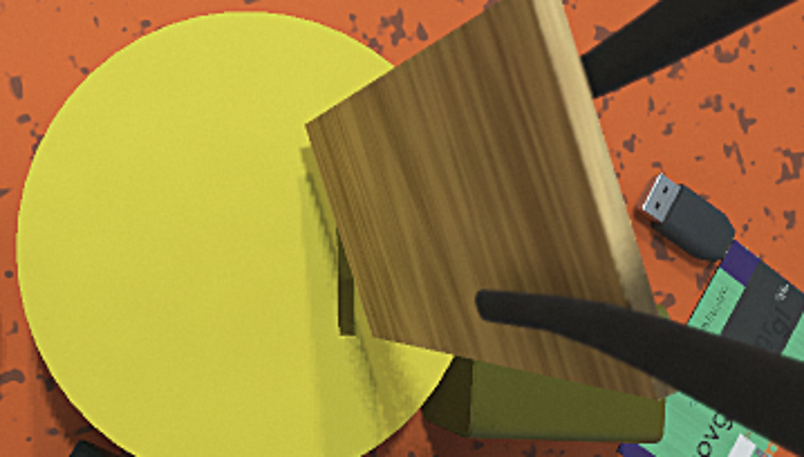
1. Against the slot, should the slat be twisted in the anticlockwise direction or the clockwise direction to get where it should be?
clockwise

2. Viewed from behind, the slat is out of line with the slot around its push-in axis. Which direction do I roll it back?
Clockwise

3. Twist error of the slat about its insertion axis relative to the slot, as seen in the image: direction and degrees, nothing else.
counterclockwise 17°

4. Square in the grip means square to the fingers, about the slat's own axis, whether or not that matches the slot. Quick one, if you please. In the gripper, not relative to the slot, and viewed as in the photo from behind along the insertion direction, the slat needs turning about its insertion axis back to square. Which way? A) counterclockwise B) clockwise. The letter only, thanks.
B

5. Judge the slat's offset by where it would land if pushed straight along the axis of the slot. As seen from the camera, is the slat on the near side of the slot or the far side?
near
